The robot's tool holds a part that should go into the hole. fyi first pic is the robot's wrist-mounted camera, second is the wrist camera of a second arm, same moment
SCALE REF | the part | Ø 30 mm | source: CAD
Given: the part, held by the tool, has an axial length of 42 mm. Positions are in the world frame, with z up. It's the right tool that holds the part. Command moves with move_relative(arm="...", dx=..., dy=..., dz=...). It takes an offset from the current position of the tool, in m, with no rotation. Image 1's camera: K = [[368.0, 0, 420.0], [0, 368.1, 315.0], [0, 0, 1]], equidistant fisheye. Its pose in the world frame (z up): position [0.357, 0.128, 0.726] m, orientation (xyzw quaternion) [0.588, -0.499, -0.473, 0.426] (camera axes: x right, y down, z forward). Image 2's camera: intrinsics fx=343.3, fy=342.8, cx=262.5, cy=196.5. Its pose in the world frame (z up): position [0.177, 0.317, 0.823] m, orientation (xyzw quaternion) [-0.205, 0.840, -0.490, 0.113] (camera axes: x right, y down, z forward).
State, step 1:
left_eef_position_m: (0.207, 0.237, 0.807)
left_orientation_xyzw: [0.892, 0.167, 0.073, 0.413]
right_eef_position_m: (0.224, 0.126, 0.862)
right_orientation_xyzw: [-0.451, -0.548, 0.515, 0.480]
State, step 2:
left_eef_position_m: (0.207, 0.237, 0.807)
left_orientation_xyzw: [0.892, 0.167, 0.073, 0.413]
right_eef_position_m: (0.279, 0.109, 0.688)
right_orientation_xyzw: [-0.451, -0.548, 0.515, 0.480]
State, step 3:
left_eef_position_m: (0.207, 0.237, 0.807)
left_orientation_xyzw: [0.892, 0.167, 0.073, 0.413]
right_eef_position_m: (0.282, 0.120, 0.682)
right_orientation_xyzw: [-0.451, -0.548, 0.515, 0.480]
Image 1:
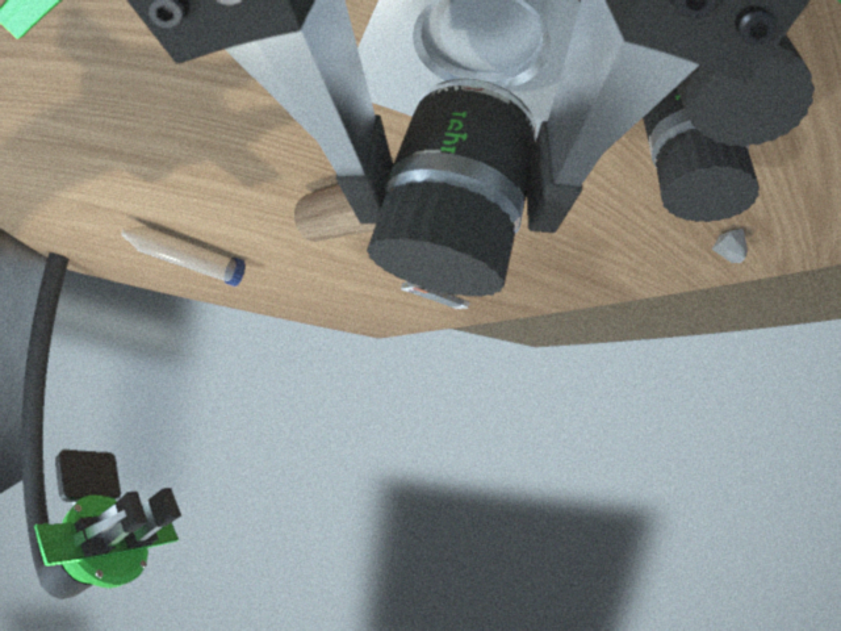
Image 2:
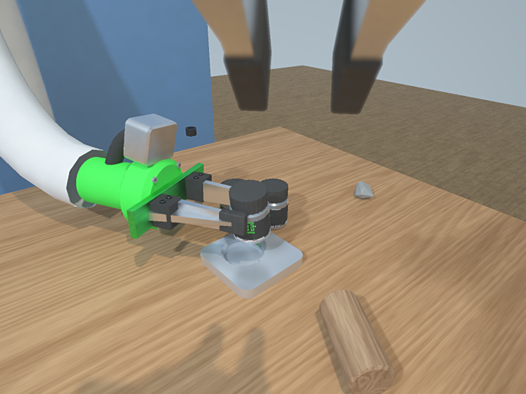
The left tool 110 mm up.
move_relative(arm="left", dx=0.000, dy=0.000, dz=0.110)

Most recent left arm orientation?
[0.892, 0.167, 0.073, 0.413]
